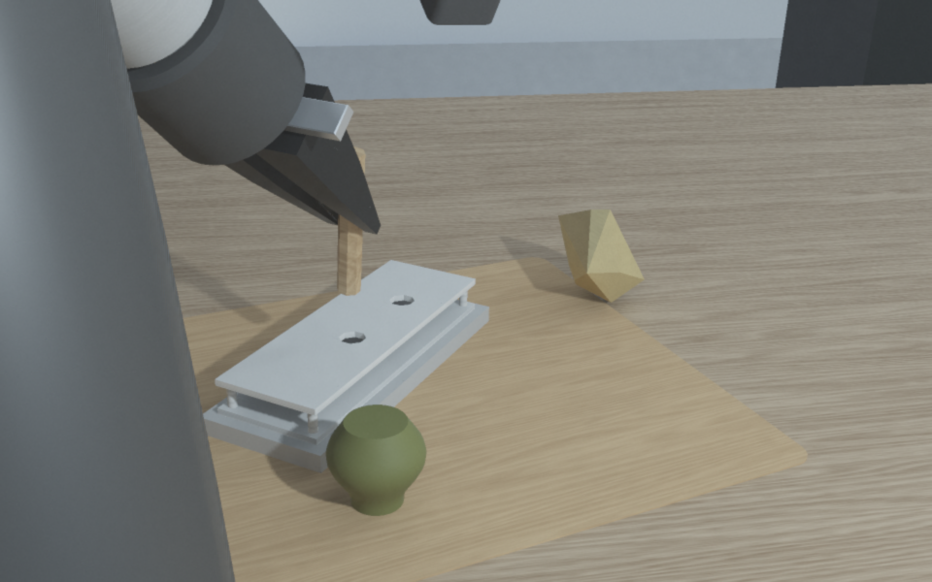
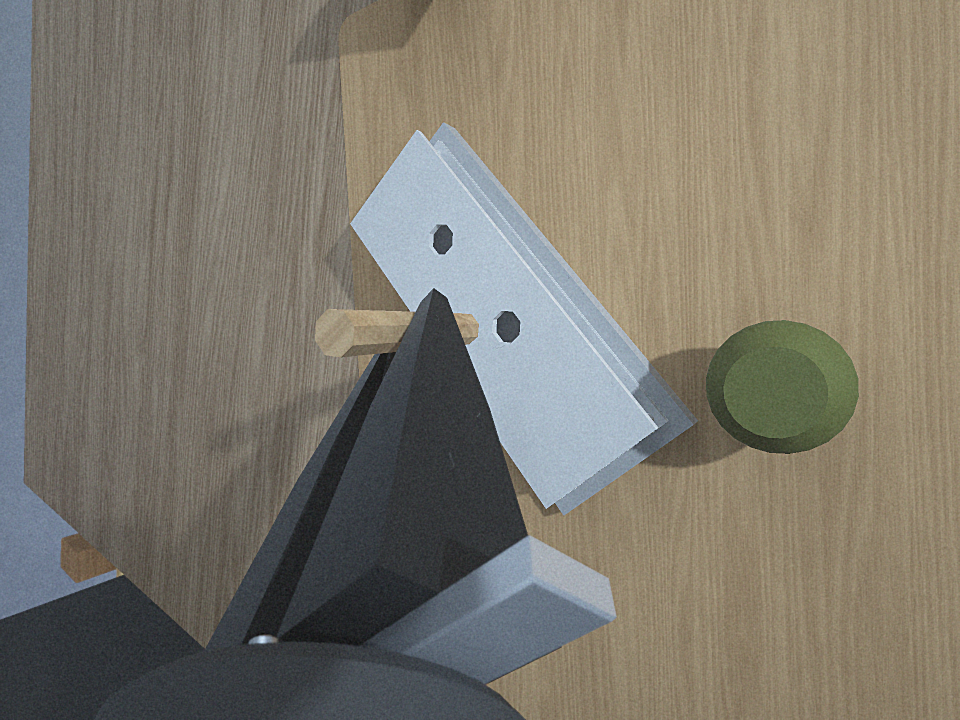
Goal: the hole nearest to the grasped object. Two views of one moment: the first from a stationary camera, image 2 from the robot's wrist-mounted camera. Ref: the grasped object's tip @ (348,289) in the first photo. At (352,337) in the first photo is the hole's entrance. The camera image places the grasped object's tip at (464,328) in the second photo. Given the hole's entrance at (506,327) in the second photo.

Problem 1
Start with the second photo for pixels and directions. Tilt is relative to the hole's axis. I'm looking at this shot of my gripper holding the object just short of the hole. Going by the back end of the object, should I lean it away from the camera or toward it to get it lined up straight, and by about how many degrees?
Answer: Away from the camera, 10°
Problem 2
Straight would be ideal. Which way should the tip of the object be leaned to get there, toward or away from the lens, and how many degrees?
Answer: Toward the lens, 10°
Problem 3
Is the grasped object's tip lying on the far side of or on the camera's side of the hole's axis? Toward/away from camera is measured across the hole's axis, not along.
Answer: far side
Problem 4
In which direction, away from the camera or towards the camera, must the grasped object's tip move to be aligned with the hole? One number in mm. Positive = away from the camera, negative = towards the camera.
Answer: -3.2
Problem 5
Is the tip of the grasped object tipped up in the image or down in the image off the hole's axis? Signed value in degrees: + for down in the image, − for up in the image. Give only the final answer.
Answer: 0
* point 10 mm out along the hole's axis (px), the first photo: (352,321)
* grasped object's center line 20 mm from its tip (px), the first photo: (349,258)
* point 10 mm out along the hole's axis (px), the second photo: (494,327)
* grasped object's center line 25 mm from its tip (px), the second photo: (435,329)
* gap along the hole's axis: 27.9 mm
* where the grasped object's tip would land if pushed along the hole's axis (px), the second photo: (499,327)
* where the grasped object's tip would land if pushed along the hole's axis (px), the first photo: (350,335)
